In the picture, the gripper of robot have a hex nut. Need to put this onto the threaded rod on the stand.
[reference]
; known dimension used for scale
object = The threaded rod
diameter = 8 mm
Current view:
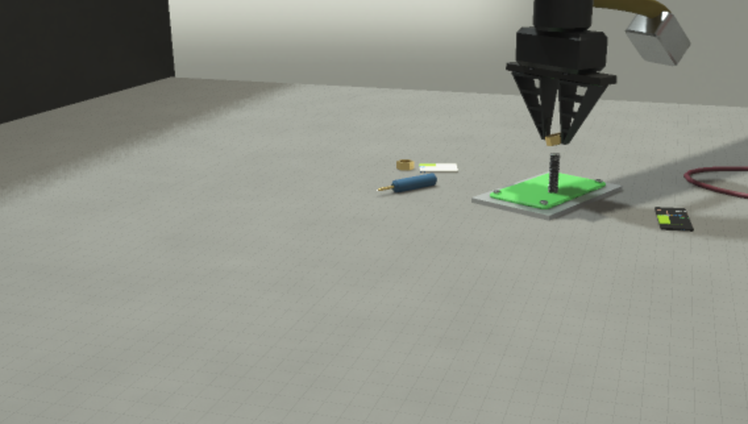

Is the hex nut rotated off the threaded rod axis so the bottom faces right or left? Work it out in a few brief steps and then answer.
Bottom at (556, 143)
10 mm back along its center line: (553, 130)
If it were straight, that would be at (557, 130)
The difference has a component of 3.6 px left
At about 1.36 px/mm, that's 3.6 / 1.36 = 2.6 mm
Its top leans asin(2.6 / 10) = 15° that way, so its bottom points right
So: right
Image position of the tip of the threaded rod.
(555, 153)
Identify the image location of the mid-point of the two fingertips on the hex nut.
(555, 141)
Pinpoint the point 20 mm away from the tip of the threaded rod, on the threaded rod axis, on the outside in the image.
(556, 126)
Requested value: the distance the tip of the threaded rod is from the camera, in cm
67.9 cm
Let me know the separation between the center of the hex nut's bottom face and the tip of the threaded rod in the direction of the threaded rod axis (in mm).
6.6
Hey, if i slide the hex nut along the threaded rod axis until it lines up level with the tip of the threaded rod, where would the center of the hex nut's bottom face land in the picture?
(556, 152)
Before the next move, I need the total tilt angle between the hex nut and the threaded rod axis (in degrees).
15
